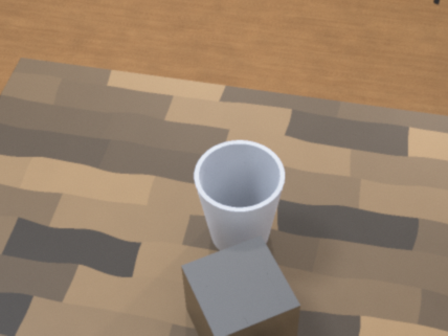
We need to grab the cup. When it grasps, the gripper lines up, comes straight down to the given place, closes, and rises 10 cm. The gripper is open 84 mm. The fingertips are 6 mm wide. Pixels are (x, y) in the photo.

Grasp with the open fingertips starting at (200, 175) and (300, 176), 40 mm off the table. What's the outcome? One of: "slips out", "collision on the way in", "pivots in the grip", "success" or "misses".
slips out
